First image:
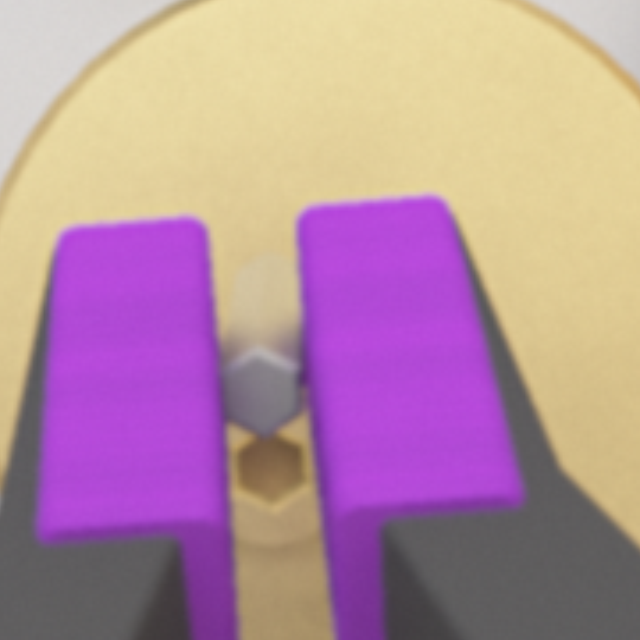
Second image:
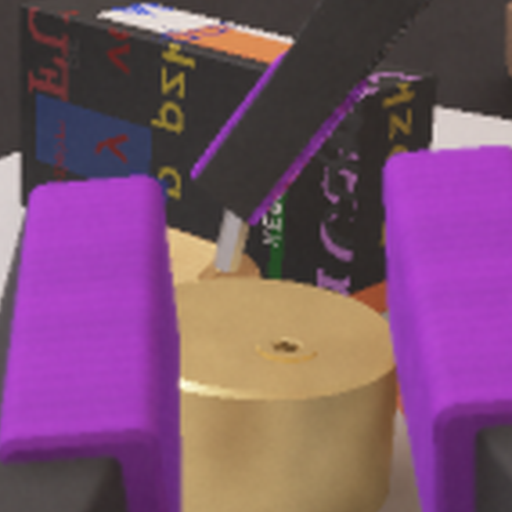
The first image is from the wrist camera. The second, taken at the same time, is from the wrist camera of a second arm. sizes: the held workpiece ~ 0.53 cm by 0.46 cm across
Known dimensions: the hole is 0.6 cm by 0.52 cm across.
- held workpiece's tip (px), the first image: (271, 285)
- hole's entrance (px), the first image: (270, 468)
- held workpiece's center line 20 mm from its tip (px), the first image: (265, 346)
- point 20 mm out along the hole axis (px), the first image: (274, 489)
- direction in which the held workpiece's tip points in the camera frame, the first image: [0.09, -0.24, 0.97]
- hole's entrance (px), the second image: (287, 345)
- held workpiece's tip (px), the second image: (225, 267)
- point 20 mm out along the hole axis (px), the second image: (293, 250)
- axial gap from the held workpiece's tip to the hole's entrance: 14 mm
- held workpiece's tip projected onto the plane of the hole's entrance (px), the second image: (222, 332)
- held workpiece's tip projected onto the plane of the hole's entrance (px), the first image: (268, 289)
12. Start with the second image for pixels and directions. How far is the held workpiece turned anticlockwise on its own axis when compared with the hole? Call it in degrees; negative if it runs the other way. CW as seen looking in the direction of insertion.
0
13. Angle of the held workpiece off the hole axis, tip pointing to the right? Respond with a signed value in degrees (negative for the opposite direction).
-10
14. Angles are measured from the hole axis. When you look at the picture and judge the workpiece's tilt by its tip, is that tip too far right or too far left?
The tip is too far left.
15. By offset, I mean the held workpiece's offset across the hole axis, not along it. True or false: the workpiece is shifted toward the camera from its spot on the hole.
False
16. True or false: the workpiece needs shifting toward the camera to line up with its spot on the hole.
True
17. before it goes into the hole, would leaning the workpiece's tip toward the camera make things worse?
no
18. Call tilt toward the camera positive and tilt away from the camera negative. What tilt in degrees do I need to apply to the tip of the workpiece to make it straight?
+6°
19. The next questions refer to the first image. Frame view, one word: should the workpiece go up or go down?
down
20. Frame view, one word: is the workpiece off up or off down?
up
